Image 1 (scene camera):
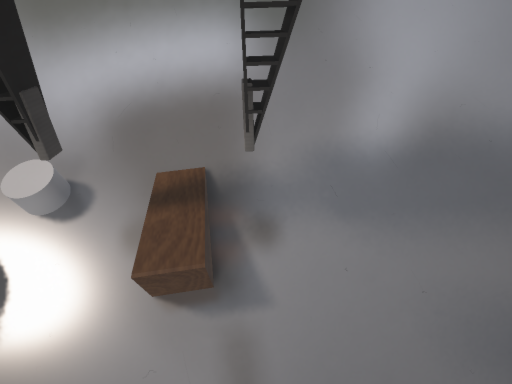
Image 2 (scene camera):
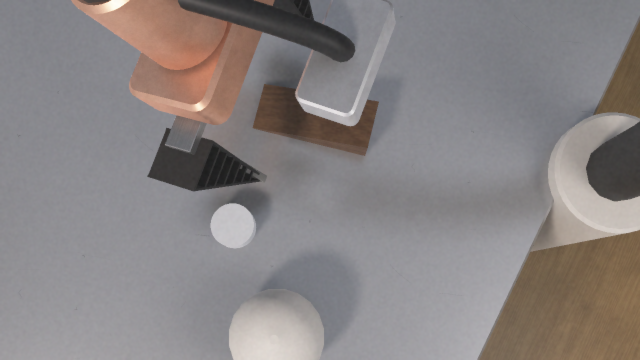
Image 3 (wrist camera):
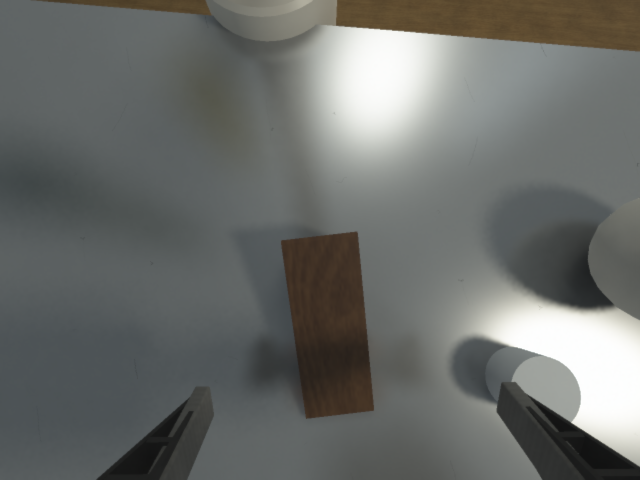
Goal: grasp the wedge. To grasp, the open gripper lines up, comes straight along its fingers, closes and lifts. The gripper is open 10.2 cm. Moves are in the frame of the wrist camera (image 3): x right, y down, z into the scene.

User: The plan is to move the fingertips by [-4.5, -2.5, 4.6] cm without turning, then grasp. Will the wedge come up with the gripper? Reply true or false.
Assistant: false

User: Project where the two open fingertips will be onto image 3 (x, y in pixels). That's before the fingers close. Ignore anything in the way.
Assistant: [159, 303] and [354, 299]

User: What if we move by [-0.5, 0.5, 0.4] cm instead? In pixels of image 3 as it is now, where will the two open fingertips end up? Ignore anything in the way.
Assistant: [203, 406] and [477, 402]
